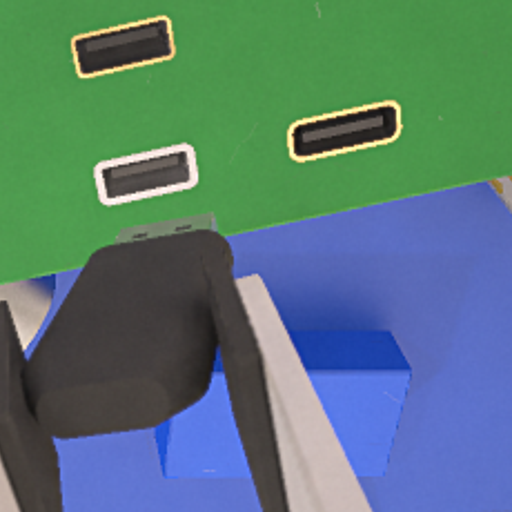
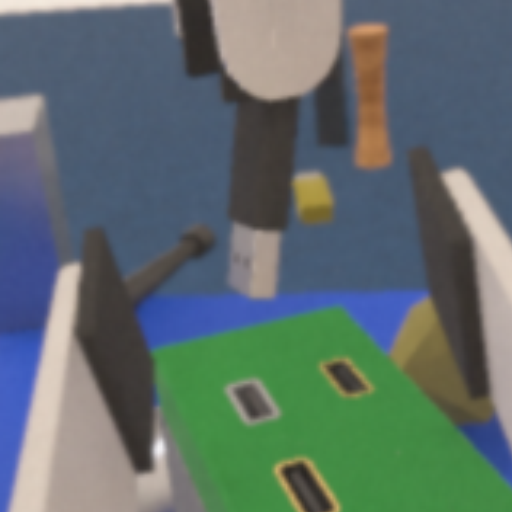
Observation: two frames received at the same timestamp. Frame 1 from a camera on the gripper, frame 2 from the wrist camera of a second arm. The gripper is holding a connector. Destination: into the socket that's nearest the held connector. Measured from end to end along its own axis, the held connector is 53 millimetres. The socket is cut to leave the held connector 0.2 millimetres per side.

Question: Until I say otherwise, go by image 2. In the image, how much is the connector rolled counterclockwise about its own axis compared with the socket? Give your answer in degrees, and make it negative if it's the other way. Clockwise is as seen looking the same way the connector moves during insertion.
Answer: 2
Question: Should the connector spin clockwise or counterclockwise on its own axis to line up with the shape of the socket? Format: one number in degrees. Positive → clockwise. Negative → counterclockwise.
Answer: 2
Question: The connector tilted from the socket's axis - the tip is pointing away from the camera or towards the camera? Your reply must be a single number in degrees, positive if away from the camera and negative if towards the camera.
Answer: -15
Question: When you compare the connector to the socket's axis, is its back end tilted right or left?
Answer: right
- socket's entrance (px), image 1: (146, 174)
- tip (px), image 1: (170, 237)
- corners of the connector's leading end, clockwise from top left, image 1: (120, 228), (214, 211), (220, 246), (127, 262)
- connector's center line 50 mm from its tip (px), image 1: (106, 396)
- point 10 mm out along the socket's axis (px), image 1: (155, 206)
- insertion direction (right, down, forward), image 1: [-0.06, -0.58, 0.81]
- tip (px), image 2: (250, 292)
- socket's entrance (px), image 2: (252, 401)
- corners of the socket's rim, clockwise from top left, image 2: (230, 388), (254, 382), (275, 414), (249, 421)
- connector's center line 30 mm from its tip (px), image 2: (265, 120)
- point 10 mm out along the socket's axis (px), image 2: (247, 354)
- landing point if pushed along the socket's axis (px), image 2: (262, 400)
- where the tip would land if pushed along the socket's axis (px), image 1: (148, 162)
